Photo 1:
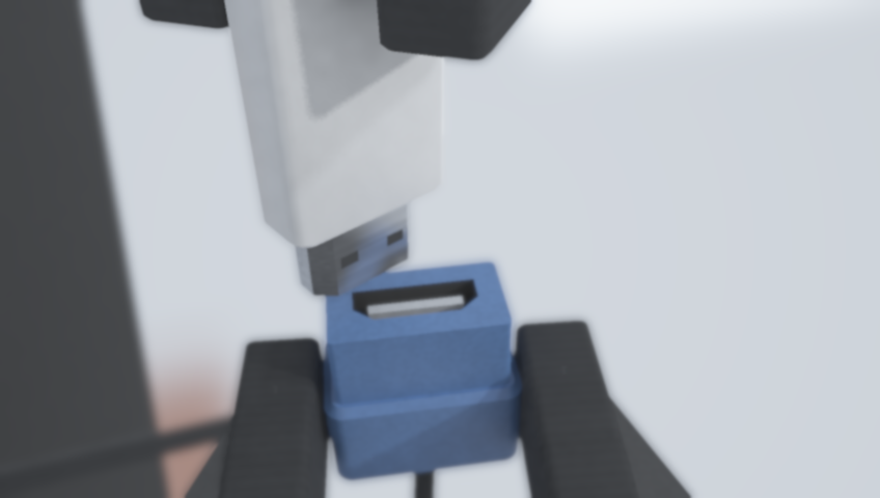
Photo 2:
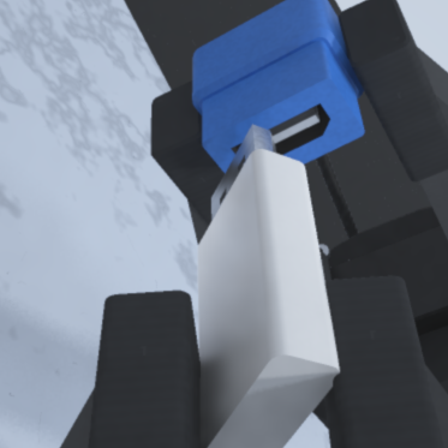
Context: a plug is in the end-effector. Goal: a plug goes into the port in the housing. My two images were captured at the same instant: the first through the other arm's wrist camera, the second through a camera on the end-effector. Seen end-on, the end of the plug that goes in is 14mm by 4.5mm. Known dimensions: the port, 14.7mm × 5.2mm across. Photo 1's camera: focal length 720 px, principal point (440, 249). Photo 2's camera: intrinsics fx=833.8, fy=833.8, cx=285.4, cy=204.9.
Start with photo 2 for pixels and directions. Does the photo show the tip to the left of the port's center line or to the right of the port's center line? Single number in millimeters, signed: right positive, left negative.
-6
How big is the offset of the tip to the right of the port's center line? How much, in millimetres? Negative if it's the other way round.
-6
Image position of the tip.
(245, 166)
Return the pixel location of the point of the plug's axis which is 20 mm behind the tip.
(254, 265)
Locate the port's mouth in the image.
(283, 138)
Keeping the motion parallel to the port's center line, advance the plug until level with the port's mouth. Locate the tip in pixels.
(244, 148)
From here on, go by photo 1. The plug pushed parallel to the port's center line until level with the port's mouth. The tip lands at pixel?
(366, 296)
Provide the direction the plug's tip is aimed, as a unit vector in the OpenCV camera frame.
[0.00, 0.81, 0.59]
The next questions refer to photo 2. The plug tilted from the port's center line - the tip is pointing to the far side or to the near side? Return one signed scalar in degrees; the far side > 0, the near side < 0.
2
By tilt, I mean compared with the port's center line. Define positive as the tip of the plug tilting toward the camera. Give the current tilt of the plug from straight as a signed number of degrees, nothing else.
-2
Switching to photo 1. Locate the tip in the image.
(363, 269)
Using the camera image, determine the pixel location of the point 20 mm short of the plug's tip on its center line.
(349, 108)
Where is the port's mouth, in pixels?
(415, 299)
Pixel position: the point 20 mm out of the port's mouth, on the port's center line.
(405, 149)
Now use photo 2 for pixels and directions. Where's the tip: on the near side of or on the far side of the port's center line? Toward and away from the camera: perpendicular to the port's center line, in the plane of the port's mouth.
far side
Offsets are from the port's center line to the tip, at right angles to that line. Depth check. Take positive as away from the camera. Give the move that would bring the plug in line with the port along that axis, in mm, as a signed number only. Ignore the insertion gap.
-1
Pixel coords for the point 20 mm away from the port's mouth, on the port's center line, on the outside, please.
(295, 235)
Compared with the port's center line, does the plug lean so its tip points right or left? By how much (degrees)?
1° left
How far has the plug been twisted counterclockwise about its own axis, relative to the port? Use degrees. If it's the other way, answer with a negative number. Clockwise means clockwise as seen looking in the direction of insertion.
34
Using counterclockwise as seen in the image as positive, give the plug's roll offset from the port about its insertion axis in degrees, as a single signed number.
34
